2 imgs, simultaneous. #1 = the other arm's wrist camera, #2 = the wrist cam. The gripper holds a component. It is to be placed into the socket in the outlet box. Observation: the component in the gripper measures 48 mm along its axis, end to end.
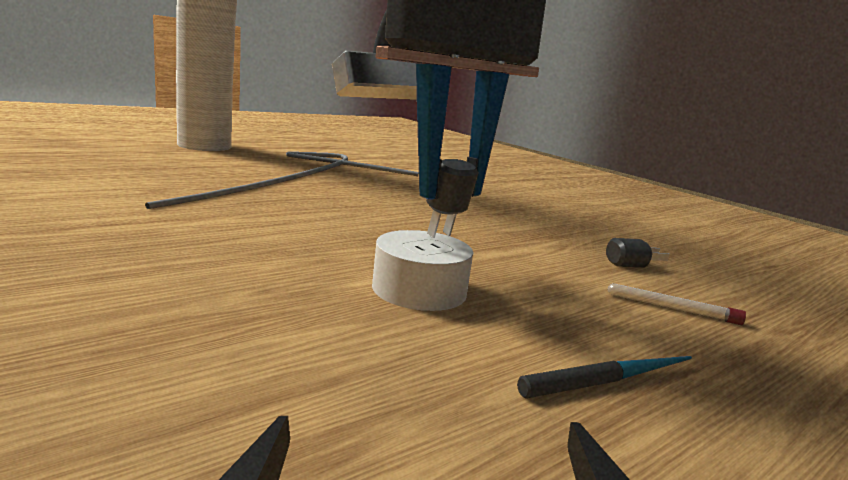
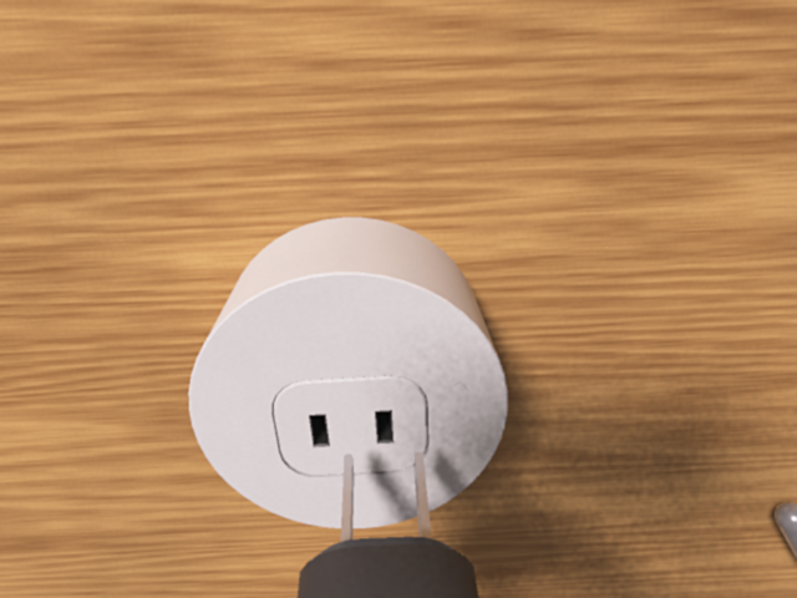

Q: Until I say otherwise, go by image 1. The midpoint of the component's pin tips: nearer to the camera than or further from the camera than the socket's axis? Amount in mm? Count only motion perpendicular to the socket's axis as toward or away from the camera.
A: Further, 2.8 mm
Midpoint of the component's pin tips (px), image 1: (438, 235)

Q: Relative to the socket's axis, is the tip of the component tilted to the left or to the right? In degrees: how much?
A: Left, 7 degrees

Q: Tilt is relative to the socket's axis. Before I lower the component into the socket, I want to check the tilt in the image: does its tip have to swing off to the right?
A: Yes
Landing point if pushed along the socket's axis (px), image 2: (383, 434)
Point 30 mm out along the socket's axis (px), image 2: (345, 565)
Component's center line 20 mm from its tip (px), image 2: (387, 572)
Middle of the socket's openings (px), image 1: (428, 246)
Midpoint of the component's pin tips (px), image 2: (383, 462)
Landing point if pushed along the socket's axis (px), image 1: (437, 246)
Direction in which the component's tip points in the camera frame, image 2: [-0.03, -0.60, 0.80]

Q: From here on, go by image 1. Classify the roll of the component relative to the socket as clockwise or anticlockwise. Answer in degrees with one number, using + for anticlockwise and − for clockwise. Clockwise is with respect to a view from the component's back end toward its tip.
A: -2

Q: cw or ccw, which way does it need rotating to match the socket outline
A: ccw
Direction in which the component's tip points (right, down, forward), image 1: [-0.23, 0.87, 0.44]

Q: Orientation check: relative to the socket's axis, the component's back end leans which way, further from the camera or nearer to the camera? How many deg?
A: Nearer, 8 degrees
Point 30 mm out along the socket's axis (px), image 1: (434, 200)
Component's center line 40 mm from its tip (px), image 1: (455, 176)
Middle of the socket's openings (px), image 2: (351, 429)
